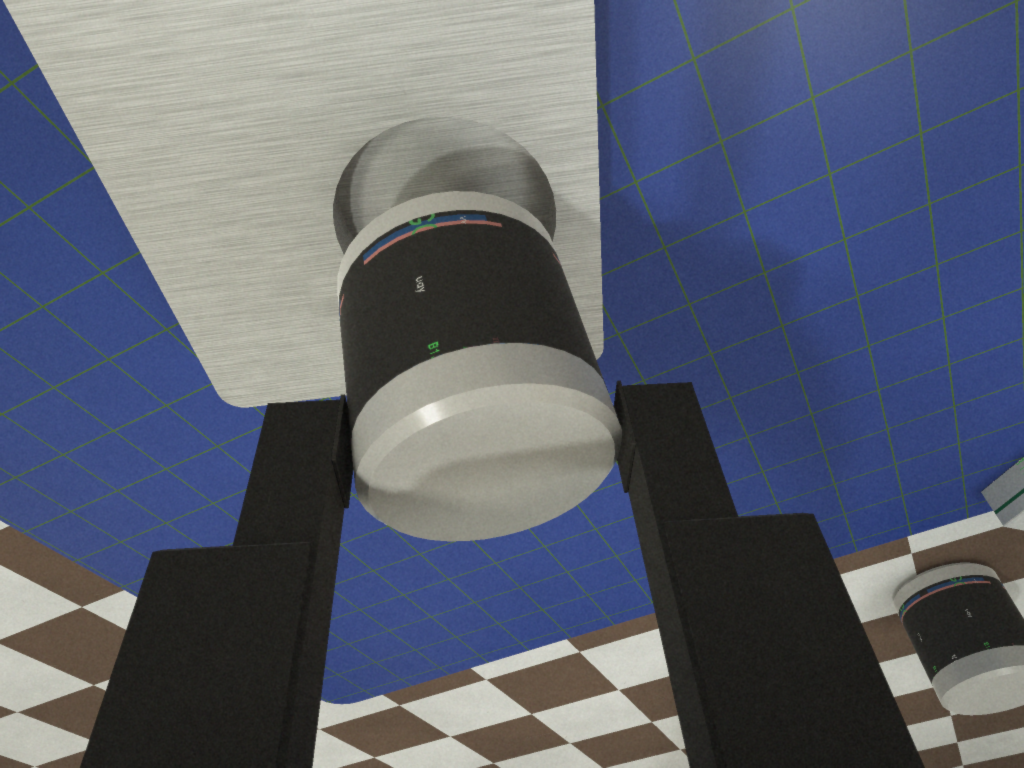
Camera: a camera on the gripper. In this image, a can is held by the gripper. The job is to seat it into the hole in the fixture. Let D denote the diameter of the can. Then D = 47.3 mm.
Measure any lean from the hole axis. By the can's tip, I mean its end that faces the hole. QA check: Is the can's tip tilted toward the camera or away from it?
The tip is tilted 7° toward the camera.

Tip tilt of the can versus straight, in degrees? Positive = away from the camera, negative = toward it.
-7°

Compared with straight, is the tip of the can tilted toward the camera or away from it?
The tip is tilted 7° toward the camera.

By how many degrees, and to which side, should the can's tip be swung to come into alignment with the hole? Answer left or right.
9 degrees, right

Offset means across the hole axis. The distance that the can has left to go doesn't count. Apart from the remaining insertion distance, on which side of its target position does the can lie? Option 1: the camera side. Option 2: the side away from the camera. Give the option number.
2

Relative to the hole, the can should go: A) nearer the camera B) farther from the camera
A
